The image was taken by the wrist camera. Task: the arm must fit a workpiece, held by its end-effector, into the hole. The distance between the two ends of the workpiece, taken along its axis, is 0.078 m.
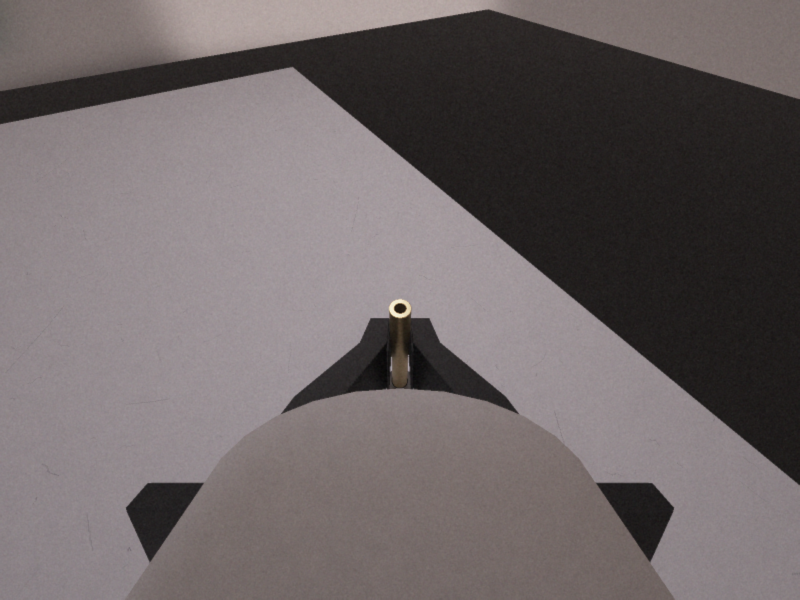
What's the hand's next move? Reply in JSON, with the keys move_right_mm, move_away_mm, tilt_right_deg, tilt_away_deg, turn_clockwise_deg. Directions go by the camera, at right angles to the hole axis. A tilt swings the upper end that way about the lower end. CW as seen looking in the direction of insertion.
{"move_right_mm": 0.0, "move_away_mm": 0.4, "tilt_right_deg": 0, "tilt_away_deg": 0, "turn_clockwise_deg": 0}
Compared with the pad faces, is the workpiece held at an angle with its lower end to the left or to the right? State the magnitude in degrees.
0.1° left
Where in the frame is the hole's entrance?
[399, 380]
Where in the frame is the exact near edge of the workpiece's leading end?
[399, 387]
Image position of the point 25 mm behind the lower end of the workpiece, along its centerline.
[399, 363]
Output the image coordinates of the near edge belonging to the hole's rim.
[399, 388]
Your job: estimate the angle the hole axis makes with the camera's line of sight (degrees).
20.1
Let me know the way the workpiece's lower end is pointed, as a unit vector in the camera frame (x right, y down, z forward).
[0.00, 0.59, 0.81]
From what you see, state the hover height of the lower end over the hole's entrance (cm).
0.11
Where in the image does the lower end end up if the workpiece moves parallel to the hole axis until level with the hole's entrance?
[399, 381]
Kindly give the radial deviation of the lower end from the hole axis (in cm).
0.04
